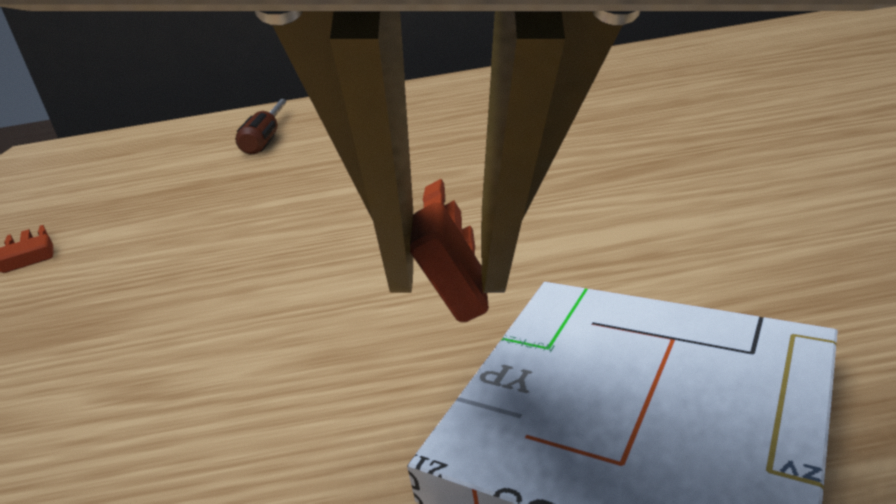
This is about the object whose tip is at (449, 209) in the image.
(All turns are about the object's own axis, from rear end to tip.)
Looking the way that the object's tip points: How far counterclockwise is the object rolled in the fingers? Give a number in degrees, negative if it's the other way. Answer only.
30

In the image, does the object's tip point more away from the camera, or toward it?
Away
